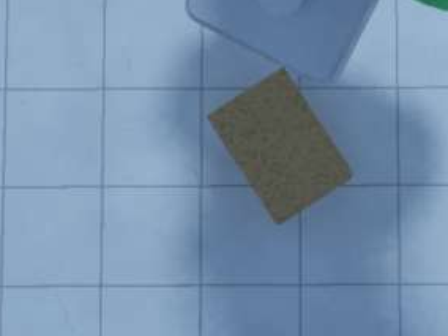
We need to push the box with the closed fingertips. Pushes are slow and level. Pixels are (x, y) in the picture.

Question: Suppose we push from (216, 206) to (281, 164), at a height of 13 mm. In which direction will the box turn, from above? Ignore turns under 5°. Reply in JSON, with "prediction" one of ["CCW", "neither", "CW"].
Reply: {"prediction": "CCW"}
